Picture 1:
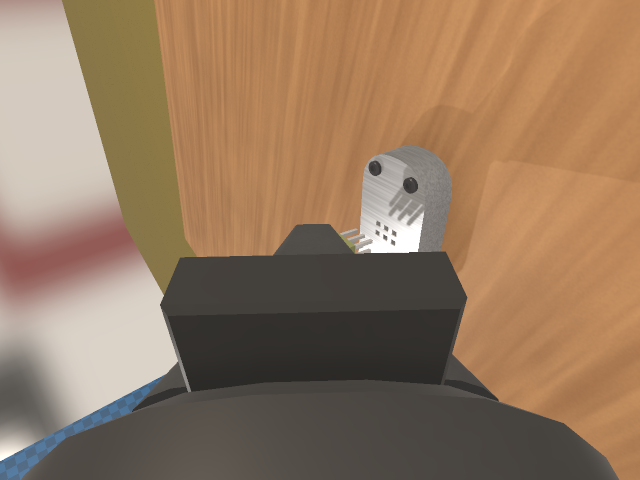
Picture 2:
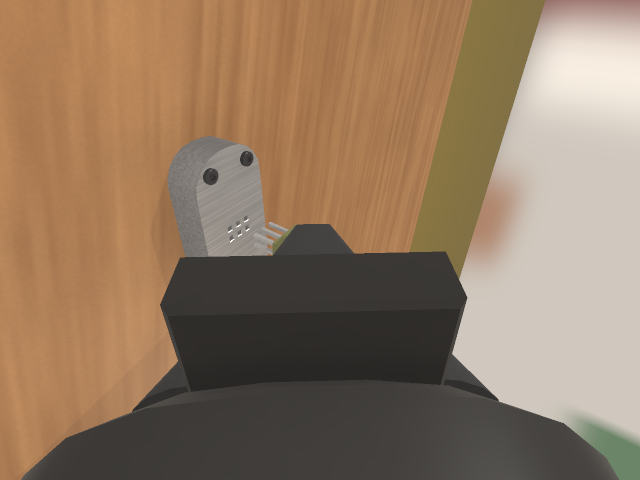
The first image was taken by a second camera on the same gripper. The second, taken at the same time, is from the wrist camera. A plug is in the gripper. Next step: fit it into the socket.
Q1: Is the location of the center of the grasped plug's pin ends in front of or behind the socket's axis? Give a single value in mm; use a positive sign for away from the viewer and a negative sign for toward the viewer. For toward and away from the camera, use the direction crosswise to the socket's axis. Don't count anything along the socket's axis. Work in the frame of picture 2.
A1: 1
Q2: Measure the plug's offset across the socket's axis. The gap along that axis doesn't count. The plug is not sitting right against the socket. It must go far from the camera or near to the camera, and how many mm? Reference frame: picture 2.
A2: Near to the camera, by 1 mm.
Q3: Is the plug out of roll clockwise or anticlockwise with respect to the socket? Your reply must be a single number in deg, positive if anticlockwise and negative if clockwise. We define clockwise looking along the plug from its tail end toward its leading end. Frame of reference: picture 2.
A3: 0
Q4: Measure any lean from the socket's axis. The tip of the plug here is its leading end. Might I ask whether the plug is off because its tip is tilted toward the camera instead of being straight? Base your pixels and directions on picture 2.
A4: Yes
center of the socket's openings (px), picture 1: (385, 233)
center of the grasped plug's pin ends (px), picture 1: (363, 240)
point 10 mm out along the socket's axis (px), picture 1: (362, 244)
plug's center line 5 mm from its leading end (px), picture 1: (350, 244)
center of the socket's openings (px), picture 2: (239, 228)
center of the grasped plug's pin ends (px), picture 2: (262, 233)
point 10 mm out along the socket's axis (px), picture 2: (263, 238)
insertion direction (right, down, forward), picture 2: [-0.83, -0.32, 0.47]
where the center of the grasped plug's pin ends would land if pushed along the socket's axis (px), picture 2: (242, 225)
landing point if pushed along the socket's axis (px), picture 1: (382, 231)
